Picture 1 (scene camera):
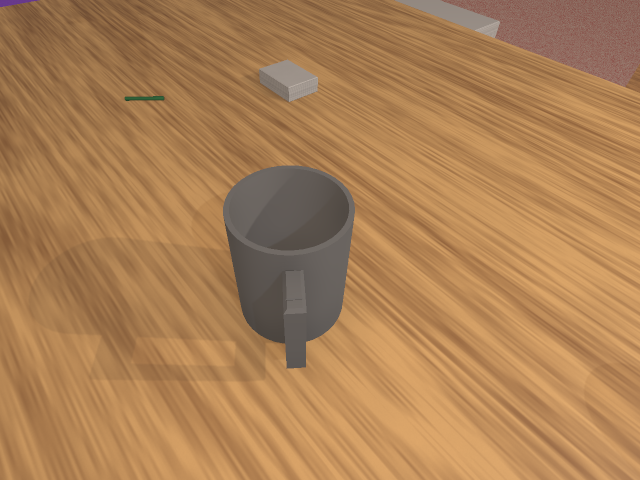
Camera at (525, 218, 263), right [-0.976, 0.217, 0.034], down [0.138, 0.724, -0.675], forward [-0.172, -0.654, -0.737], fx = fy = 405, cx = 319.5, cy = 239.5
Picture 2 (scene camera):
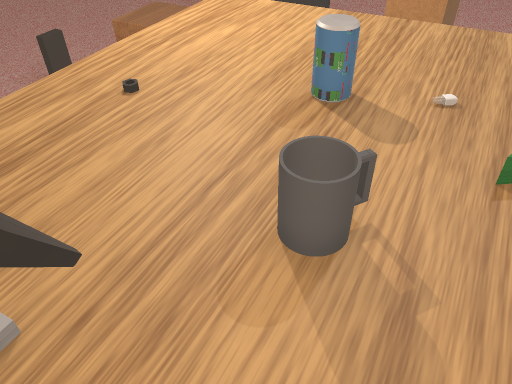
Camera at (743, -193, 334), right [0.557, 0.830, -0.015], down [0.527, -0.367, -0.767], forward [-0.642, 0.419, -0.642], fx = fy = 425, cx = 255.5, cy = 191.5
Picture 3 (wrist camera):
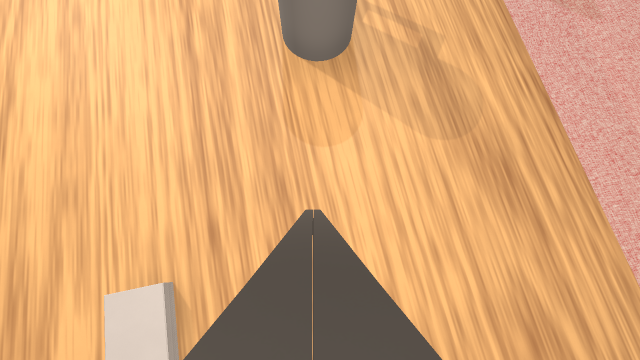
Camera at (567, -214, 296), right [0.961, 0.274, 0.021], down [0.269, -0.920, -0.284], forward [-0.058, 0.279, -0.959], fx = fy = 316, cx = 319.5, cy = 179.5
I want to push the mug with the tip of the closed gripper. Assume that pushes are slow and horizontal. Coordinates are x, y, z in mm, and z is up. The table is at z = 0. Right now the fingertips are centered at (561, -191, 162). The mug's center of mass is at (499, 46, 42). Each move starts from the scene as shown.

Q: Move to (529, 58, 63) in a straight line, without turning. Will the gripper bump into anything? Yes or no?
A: Yes

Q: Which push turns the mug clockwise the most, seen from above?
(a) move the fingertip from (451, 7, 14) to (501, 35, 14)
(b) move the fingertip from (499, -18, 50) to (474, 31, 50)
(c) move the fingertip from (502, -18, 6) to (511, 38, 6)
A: (b)

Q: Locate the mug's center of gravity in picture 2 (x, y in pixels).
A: (320, 199)

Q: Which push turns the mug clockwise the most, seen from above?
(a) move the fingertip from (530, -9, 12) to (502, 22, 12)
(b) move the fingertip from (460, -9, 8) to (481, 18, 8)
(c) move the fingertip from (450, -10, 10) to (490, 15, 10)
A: (a)

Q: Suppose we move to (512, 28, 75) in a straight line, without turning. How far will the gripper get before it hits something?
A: About 213 mm
